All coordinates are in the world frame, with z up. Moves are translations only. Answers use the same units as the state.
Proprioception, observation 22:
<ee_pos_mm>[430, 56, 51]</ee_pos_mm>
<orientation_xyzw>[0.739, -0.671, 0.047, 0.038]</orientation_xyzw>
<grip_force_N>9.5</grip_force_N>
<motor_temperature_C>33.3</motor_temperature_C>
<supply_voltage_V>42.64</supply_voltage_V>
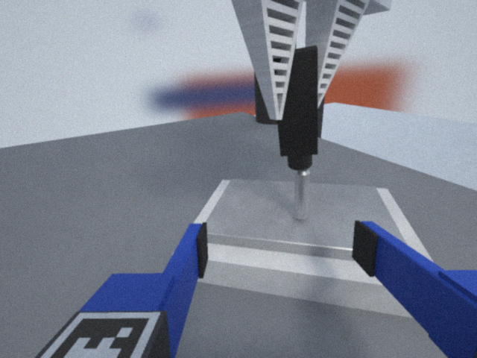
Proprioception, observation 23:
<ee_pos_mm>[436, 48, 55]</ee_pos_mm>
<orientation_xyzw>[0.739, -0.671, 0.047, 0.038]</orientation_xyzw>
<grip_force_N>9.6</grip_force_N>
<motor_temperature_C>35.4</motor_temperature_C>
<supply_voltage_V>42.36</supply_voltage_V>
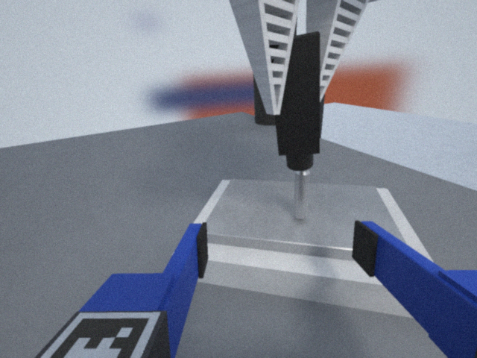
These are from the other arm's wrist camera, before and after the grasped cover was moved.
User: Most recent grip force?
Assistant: 9.6 N
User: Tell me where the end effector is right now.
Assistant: [436, 48, 55]
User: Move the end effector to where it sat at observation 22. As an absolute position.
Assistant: [430, 56, 51]
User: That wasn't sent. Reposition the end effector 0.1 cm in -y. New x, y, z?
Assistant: [436, 47, 55]
